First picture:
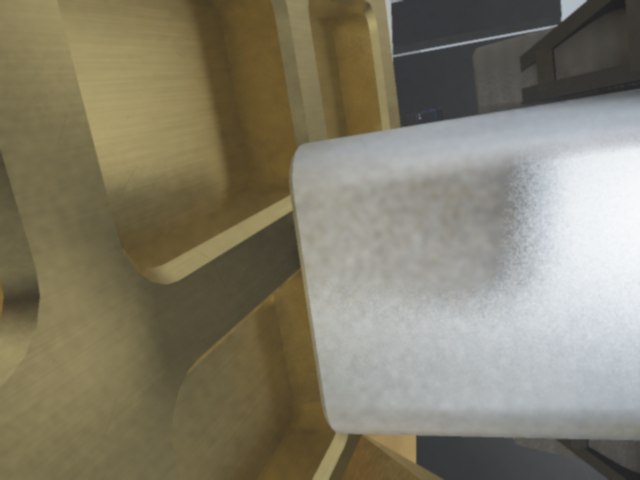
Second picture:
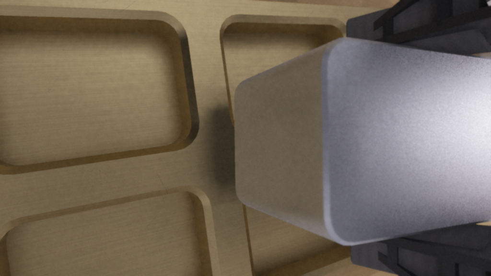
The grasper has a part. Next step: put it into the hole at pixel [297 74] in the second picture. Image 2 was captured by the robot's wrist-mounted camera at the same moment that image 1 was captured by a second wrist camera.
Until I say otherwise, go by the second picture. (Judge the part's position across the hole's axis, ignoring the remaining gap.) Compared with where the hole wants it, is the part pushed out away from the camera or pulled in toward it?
Pulled in

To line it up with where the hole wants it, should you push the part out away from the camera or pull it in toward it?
Push out

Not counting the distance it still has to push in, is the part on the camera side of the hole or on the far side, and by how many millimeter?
On the camera side, 10.7 mm.

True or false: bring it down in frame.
False

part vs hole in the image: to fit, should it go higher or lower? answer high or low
high

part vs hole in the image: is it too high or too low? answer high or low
low

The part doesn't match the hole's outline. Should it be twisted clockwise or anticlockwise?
anticlockwise

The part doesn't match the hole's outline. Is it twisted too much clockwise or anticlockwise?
clockwise

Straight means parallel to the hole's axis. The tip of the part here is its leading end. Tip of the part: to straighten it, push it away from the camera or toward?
Toward
